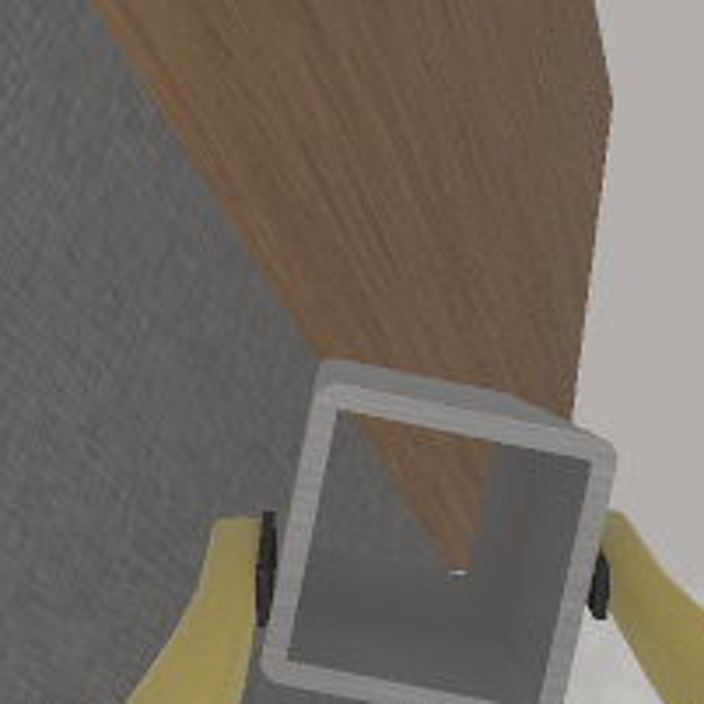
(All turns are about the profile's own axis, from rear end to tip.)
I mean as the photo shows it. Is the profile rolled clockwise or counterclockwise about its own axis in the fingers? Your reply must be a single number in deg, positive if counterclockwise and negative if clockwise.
-12.7

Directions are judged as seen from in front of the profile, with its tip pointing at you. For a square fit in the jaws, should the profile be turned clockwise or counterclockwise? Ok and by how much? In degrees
12.7° clockwise

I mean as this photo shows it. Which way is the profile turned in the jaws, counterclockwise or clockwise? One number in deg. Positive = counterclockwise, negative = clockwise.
-12.7

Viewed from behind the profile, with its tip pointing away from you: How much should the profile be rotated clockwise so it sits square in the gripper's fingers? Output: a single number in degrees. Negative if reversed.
-12.7
